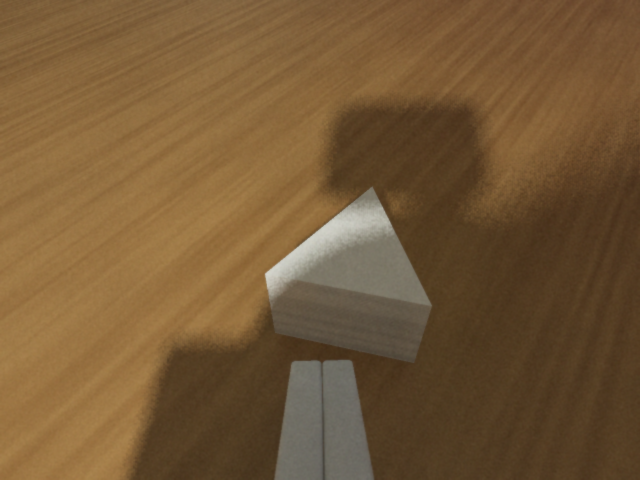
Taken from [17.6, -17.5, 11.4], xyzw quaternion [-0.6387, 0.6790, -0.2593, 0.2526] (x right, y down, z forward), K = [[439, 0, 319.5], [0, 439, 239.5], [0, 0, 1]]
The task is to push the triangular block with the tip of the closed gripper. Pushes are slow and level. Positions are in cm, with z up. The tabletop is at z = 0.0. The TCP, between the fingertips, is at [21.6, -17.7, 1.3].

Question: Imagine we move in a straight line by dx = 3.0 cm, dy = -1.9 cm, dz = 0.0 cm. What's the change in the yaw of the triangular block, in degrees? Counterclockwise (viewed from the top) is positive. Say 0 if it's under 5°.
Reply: 27

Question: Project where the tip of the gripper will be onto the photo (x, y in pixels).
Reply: [386, 298]

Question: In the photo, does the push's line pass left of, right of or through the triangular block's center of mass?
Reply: Right of it

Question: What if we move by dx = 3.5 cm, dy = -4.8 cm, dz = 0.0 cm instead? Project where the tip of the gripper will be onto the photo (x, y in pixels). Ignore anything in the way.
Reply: [480, 279]

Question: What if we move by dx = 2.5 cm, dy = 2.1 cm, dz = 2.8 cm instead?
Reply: [221, 252]

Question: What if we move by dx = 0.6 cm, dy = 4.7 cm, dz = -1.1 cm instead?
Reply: [139, 412]

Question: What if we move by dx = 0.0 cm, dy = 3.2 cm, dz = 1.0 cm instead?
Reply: [173, 399]

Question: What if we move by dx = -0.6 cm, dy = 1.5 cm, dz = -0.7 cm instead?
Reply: [260, 450]
